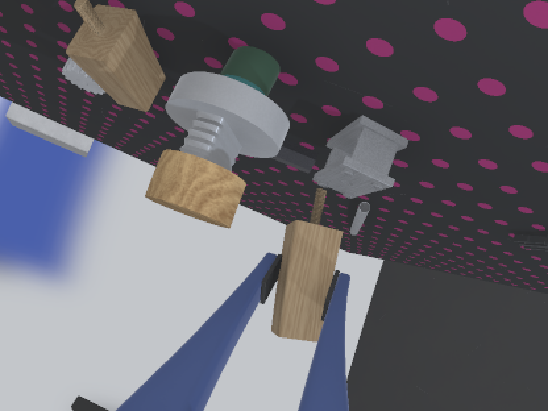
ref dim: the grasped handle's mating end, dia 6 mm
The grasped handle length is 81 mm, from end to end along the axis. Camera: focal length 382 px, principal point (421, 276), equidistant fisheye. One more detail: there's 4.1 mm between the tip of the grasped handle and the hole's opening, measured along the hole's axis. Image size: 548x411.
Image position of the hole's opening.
(347, 182)
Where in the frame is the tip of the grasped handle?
(321, 190)
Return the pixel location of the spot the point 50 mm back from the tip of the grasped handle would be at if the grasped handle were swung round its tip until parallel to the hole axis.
(292, 276)
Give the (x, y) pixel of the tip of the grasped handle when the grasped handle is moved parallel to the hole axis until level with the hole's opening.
(324, 183)
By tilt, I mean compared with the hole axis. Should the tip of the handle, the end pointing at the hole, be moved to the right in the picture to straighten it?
Yes
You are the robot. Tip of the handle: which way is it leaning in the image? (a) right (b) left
b
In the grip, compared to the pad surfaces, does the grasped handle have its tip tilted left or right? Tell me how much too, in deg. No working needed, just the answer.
left, 5°
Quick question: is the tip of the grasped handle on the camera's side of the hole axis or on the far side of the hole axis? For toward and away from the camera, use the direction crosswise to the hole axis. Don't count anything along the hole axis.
far side
